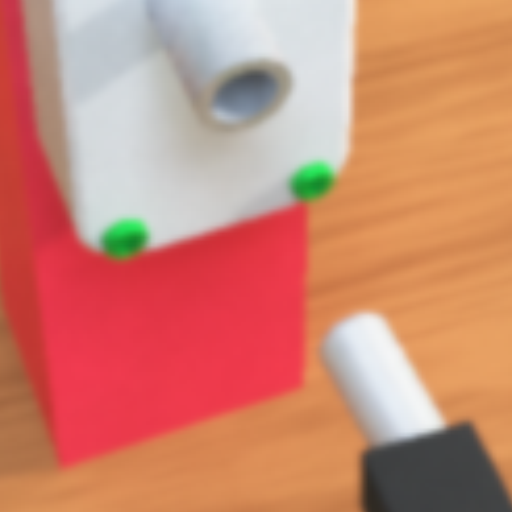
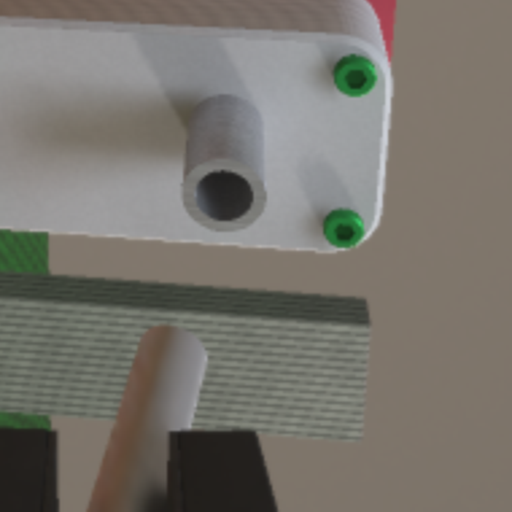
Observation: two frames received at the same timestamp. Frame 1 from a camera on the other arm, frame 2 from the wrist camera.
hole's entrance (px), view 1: (244, 96)
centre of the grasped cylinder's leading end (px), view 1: (346, 330)
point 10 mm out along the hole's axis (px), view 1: (278, 163)
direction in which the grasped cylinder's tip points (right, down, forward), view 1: [-0.46, -0.71, 0.53]
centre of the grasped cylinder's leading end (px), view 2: (174, 345)
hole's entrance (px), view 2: (223, 195)
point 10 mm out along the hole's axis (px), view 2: (222, 242)
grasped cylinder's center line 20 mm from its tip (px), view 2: (129, 508)
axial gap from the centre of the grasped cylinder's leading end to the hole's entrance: 28.8 mm
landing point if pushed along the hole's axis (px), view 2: (187, 192)
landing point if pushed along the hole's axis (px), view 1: (244, 125)
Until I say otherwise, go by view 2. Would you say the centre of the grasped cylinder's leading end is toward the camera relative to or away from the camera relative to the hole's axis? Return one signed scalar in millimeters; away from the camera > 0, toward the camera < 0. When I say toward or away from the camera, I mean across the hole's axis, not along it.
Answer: 0.0
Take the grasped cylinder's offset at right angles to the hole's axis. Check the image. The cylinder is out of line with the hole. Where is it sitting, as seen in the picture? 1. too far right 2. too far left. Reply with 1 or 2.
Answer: 2
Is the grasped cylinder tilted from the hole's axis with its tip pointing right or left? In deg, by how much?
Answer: right, 8°
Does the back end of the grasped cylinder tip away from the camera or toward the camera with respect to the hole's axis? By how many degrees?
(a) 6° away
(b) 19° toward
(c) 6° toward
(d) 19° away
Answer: a
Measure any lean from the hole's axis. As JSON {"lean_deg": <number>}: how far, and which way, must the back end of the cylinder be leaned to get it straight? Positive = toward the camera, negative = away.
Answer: {"lean_deg": 6}
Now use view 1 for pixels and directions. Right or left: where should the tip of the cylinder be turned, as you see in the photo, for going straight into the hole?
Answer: right
